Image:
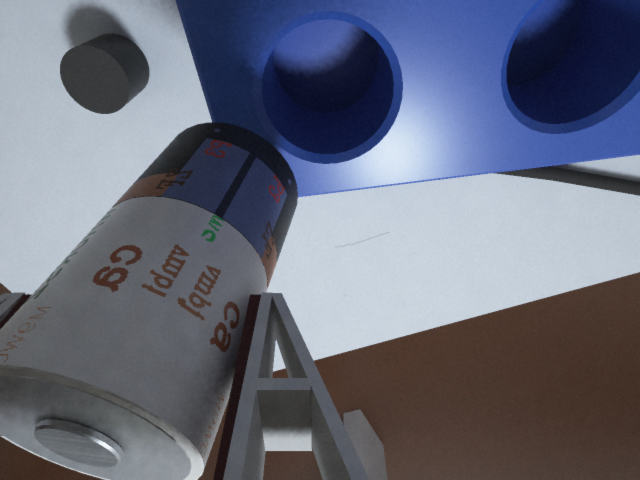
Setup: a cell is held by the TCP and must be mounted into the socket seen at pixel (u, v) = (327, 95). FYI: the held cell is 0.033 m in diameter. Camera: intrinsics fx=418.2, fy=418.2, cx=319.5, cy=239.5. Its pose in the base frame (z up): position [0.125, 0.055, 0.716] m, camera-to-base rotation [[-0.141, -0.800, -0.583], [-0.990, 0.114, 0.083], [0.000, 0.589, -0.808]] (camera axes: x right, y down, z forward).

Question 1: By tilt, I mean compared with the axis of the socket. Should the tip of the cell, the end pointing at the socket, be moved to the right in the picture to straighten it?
No

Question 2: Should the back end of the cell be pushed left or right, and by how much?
Right, 8°

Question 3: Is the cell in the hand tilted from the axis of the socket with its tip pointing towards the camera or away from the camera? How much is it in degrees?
Towards, 7 degrees

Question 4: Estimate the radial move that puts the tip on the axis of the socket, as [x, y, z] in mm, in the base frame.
[12.6, -25.4, 0.0]

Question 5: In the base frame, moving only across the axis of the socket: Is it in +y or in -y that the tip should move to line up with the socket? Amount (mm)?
-y, 25.4 mm

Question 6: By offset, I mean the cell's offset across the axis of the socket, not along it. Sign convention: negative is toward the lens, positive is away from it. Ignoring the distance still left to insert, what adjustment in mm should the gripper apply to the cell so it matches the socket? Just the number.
-21.0

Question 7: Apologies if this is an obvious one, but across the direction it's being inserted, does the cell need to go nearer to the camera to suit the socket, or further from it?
nearer

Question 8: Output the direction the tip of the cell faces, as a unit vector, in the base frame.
[0.06, -0.18, -0.98]

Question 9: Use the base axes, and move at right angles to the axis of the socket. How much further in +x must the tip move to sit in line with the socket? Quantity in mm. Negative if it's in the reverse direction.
12.6
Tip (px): [231, 185]
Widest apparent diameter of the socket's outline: 136 px
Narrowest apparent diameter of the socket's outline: 133 px
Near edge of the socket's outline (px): [345, 23]
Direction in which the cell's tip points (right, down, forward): [0.17, -0.65, 0.74]
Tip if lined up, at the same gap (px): [328, 120]
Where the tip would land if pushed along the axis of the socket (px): [242, 154]
